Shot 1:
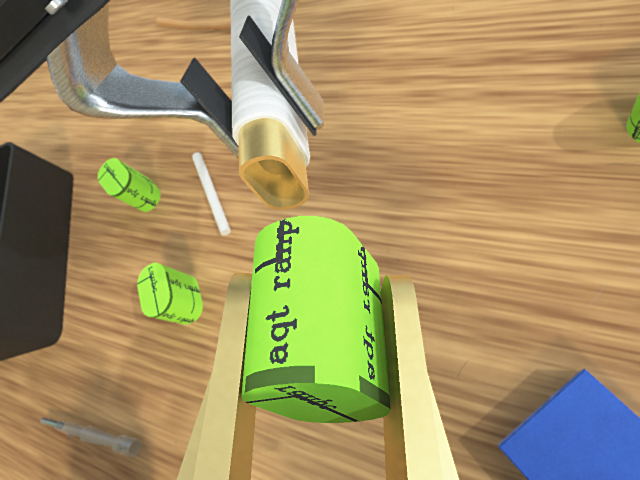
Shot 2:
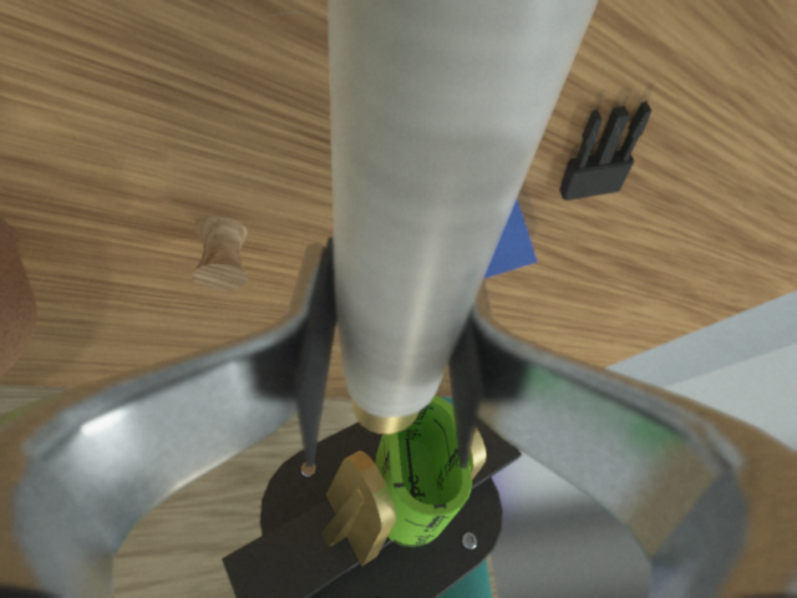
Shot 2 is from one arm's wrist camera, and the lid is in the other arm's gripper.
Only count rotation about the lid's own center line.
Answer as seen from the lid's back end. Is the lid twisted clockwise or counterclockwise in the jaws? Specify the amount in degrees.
counterclockwise, 27.2°
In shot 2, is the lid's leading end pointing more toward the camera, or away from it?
toward
